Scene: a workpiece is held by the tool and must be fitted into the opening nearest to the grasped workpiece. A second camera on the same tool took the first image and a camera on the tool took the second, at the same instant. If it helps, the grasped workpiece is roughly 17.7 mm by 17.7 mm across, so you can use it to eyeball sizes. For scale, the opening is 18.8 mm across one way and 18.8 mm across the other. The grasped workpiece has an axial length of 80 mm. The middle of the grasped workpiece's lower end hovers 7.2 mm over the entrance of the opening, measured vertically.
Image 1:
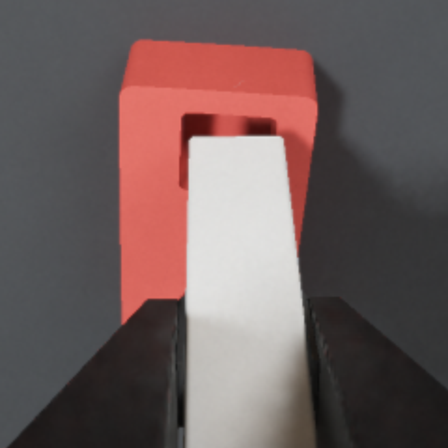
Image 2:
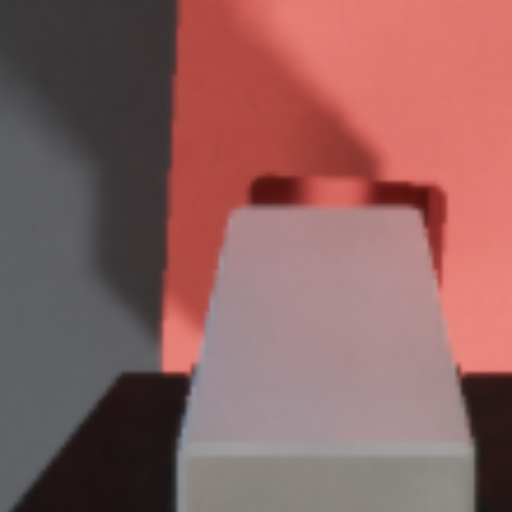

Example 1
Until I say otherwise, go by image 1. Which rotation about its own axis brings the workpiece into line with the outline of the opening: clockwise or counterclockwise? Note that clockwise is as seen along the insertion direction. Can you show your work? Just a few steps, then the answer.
Across its leading end, its midline runs from (193,173) to (278,172)
Matched to the opening, that would run from (193,171) to (278,174)
So it's rolled about 3° counterclockwise
So: clockwise
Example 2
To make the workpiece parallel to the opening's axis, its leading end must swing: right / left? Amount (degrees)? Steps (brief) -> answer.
Leading end at (236,173)
50 mm back along its center line: (244,365)
If it were straight, that would be at (229,363)
The difference has a component of 15.0 px right
At about 6.53 px/mm, that's 15.0 / 6.53 = 2.3 mm
Its back end leans asin(2.3 / 50) = 3° that way, so its leading end points left
So: 3° right
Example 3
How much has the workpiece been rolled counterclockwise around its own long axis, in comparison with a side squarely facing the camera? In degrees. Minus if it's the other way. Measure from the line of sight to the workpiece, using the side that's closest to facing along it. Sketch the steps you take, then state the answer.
Across its leading end, its midline runs from (193,173) to (278,172)
Square to the camera, that would run from (193,174) to (278,171)
So it's rolled about 2° clockwise
So: -2
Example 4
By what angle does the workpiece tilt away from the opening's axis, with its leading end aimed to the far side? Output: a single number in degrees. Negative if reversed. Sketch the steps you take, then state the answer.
Leading end at (236,173)
50 mm back along its center line: (244,365)
If it were straight, that would be at (229,363)
The difference has a component of 1.7 px to the far side
At about 4.44 px/mm, that's 1.7 / 4.44 = 0.4 mm
Its back end leans asin(0.4 / 50) = 0° that way
So: 0
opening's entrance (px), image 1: (226,154)
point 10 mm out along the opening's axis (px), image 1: (225,184)
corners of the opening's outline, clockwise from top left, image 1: (181,111), (277,118), (269,195), (178,189)
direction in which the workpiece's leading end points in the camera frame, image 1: [-0.01, -0.63, 0.77]
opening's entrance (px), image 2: (343,276)
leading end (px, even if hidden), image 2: (325,300)
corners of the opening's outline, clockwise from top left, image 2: (250,174), (448,184), (434,376), (239,367)
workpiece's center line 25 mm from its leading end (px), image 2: (325,366)
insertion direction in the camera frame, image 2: [-0.05, -0.27, 0.96]
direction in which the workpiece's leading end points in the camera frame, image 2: [0.00, -0.26, 0.96]
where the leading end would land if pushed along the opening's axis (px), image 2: (322,284)
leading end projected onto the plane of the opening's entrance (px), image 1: (236,151)
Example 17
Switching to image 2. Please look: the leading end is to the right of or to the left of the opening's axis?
left
